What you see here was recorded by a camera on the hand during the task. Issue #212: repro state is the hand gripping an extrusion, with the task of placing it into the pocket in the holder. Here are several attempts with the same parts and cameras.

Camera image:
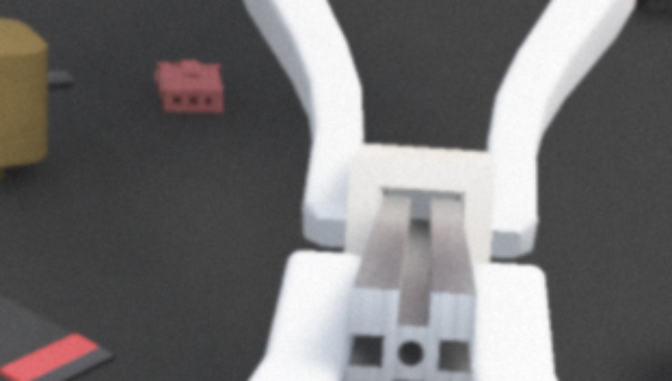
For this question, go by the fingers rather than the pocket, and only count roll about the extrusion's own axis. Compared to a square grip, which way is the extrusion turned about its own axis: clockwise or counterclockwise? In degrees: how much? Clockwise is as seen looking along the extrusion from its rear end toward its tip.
0 deg
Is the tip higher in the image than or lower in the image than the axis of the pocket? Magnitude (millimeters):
0.0 mm
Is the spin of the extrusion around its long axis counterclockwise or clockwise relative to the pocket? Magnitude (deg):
0 deg
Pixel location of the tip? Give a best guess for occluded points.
(418, 235)
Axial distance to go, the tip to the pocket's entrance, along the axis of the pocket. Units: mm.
Hard to tell from nearly end-on: about 0 to 6 mm. A look from the side would settle it.

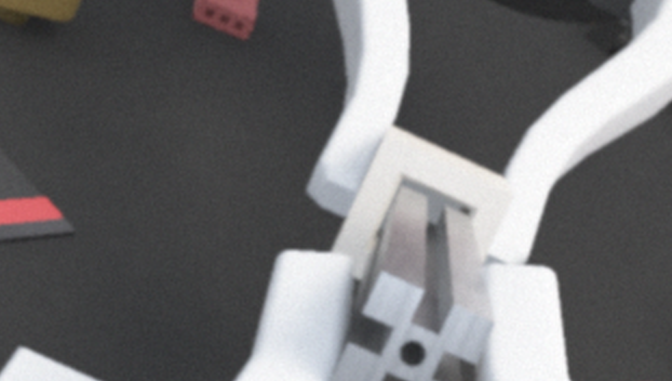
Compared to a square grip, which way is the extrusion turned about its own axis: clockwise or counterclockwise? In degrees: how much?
21 deg clockwise
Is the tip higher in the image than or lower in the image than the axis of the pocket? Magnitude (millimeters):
0.1 mm lower
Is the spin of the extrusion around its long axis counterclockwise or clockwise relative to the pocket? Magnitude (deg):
0 deg
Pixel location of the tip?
(419, 235)
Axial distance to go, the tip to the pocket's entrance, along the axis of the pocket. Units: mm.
Hard to tell from nearly end-on: about 0 to 9 mm. A look from the side would settle it.

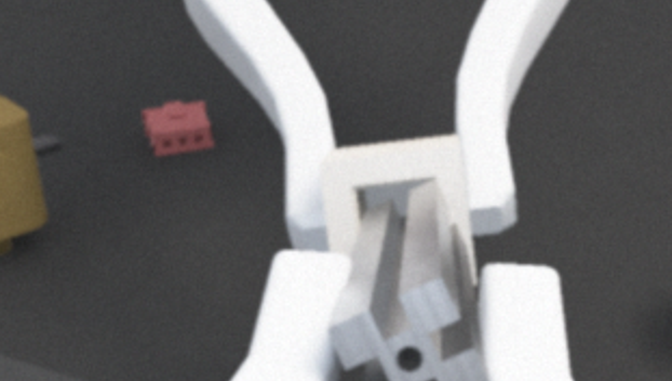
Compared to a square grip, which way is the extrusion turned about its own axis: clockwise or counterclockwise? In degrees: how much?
28 deg counterclockwise
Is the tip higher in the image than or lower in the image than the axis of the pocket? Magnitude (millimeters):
0.2 mm higher
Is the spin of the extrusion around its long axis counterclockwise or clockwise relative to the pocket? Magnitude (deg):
18 deg counterclockwise
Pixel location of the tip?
(416, 229)
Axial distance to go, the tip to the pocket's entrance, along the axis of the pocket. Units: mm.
Hard to tell from nearly end-on: about 0 to 10 mm. A look from the side would settle it.

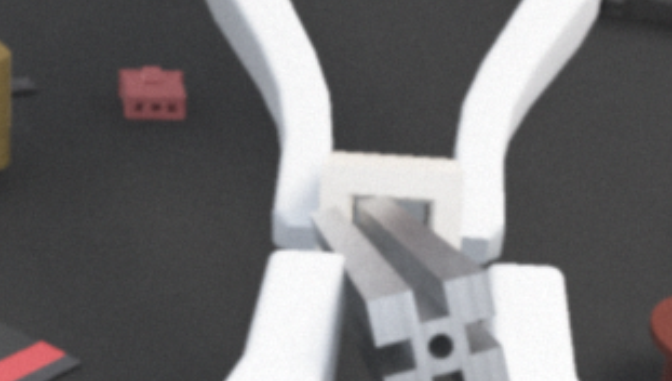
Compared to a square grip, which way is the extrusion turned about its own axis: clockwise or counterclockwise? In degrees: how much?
16 deg counterclockwise
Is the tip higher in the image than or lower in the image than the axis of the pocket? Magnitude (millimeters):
0.7 mm higher
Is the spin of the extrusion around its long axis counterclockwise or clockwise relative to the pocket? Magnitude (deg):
16 deg counterclockwise
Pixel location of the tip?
(355, 241)
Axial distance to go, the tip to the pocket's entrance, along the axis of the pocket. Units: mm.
Hard to tell from nearly end-on: about 0 to 9 mm. A look from the side would settle it.

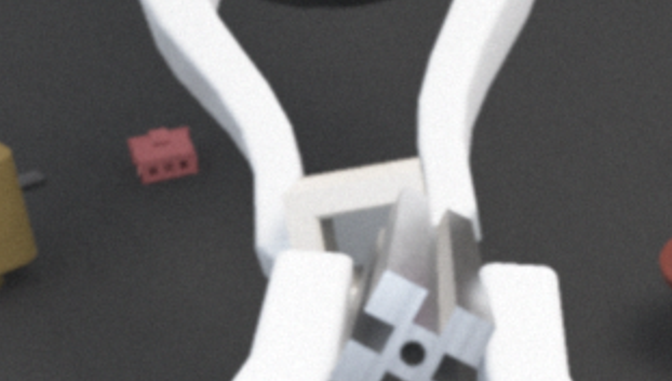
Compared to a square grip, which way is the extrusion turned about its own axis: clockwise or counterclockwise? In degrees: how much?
24 deg clockwise
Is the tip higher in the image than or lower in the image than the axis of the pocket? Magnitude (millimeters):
3.7 mm higher
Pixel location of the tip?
(419, 235)
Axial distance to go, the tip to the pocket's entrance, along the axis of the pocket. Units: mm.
Hard to tell from nearly end-on: about 0 to 15 mm. A look from the side would settle it.

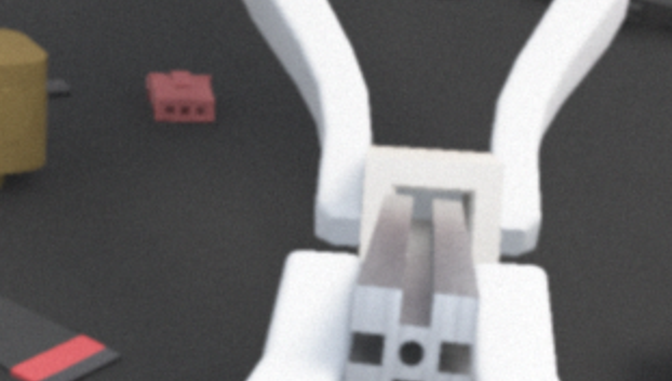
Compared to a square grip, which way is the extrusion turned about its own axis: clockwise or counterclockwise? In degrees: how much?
3 deg clockwise
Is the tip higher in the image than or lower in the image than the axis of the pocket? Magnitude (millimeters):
0.4 mm higher
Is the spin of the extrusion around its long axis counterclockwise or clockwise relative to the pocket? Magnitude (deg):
3 deg clockwise
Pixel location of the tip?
(419, 235)
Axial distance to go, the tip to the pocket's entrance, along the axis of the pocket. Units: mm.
Hard to tell from nearly end-on: about 0 to 13 mm. A look from the side would settle it.

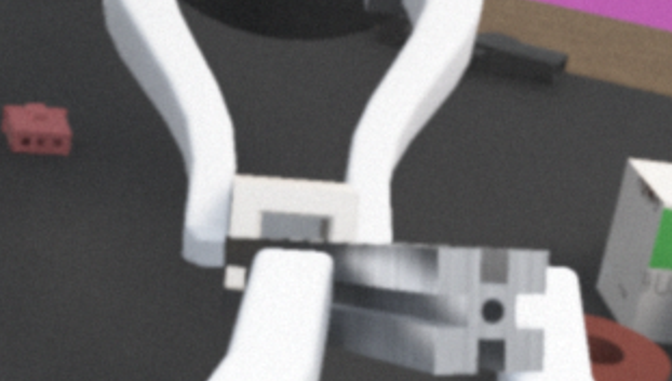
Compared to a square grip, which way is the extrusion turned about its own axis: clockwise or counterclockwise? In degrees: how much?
2 deg counterclockwise
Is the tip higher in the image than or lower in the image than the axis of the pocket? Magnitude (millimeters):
0.4 mm higher
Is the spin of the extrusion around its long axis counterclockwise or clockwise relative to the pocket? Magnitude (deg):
1 deg counterclockwise
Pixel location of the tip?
(261, 276)
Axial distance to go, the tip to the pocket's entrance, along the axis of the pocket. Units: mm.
Hard to tell from nearly end-on: about 15 to 35 mm. A look from the side would settle it.

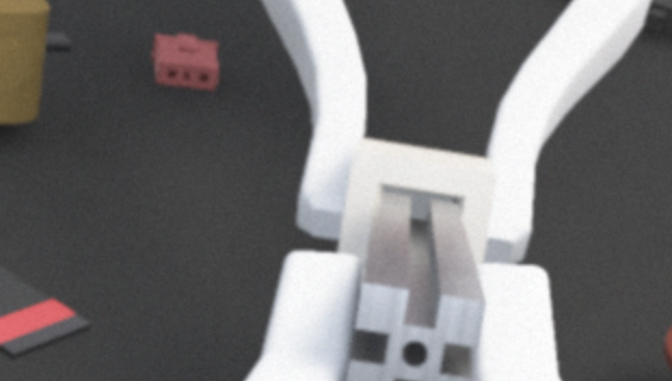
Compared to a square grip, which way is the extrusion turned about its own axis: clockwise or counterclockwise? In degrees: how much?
6 deg clockwise
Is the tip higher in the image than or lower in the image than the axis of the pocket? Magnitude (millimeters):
0.1 mm higher
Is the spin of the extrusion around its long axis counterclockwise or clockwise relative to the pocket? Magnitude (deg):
0 deg
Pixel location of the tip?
(413, 235)
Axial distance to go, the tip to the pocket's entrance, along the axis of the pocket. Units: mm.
Hard to tell from nearly end-on: about 0 to 6 mm. A look from the side would settle it.
